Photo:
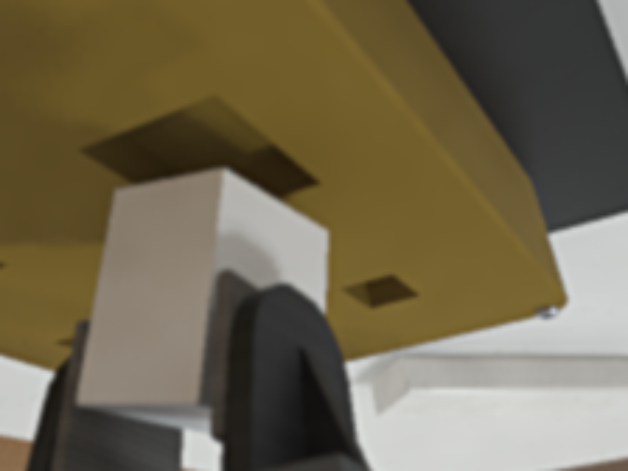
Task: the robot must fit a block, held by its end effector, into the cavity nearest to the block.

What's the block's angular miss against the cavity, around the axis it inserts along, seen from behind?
4 degrees counterclockwise
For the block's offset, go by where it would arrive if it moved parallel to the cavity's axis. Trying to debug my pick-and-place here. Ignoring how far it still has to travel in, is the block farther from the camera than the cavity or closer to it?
Farther
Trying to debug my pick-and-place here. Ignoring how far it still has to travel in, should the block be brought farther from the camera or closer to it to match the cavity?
Closer
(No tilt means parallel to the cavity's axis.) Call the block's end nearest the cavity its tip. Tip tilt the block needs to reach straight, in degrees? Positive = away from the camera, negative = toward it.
+7°
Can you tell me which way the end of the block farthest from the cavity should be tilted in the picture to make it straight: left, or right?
Right
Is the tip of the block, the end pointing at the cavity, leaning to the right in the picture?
Yes
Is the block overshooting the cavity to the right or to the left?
right
